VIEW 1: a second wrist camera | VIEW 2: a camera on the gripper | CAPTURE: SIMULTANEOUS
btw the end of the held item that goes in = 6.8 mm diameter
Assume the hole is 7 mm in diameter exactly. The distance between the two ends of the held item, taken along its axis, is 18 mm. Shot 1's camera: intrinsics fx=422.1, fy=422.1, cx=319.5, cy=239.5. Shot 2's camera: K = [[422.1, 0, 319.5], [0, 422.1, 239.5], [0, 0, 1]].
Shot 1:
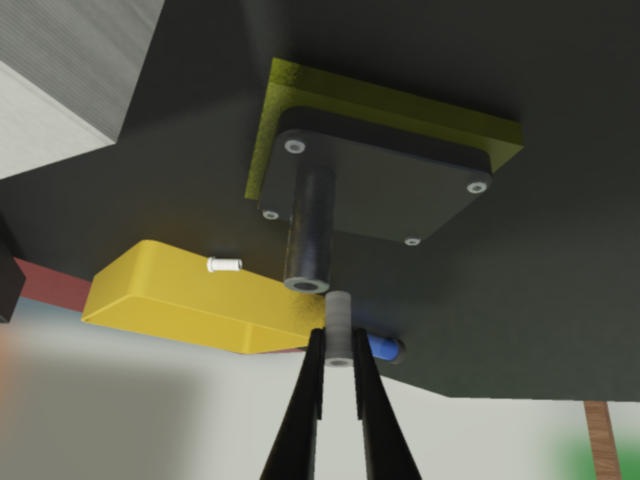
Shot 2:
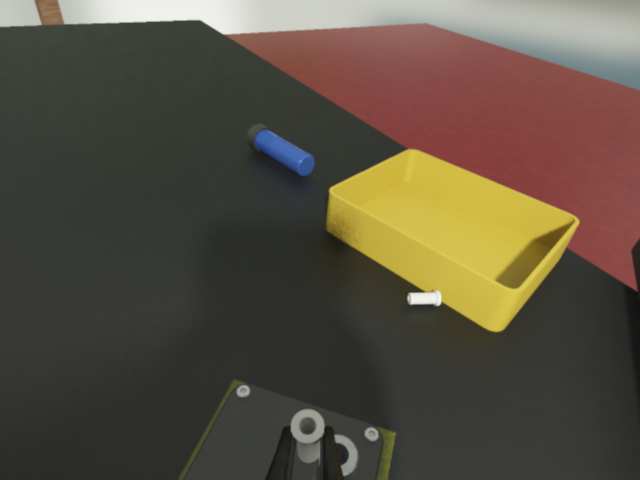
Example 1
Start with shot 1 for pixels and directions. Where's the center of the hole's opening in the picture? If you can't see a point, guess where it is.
(306, 286)
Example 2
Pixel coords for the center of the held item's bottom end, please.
(337, 296)
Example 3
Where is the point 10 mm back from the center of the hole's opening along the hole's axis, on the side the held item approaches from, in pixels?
(302, 322)
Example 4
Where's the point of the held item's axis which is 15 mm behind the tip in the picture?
(338, 350)
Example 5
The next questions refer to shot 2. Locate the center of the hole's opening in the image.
(337, 454)
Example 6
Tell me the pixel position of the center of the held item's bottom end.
(308, 450)
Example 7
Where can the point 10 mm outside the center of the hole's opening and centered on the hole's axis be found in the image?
(340, 437)
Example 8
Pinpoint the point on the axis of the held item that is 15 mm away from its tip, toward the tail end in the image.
(307, 430)
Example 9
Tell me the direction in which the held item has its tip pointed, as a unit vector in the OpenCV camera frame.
[0.00, 0.72, 0.69]
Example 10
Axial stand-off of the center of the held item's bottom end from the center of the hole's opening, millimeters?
2.3 mm
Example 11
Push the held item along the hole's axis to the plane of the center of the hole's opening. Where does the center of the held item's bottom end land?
(308, 454)
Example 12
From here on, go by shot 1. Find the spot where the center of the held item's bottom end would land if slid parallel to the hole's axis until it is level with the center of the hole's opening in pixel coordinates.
(338, 288)
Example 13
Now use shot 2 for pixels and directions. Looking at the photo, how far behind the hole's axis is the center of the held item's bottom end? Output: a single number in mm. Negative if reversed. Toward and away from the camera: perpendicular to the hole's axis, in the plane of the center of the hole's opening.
-1.9
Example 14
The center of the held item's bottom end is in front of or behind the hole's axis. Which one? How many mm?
in front, 1.9 mm
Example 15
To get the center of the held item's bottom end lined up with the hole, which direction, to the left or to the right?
right
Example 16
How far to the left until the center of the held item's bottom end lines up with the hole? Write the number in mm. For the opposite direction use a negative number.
-8.8
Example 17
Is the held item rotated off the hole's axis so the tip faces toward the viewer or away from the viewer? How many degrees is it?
away, 7°
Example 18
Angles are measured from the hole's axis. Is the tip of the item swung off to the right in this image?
Yes.
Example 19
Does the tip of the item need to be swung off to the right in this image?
No.
